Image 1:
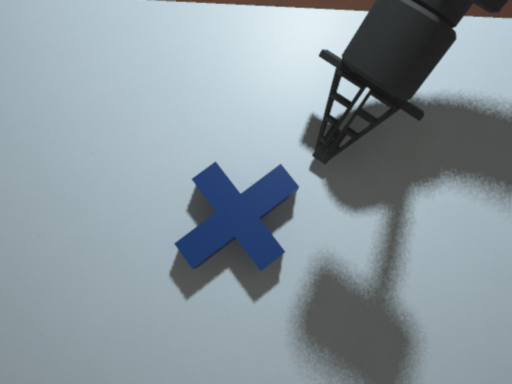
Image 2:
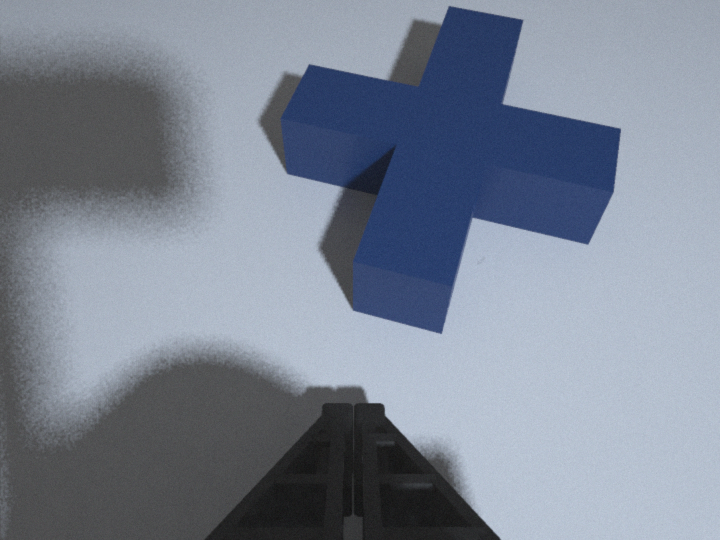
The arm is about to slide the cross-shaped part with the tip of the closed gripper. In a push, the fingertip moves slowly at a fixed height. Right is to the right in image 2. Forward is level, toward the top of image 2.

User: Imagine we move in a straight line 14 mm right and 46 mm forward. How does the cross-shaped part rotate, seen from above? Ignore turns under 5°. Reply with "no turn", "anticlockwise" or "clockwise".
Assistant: no turn

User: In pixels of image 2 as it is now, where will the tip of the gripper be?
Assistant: [406, 254]

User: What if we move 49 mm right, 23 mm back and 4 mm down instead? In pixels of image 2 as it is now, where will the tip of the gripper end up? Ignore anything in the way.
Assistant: [581, 526]

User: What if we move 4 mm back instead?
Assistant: [353, 431]

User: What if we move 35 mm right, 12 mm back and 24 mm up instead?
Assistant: [538, 428]

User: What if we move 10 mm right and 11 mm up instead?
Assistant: [400, 396]
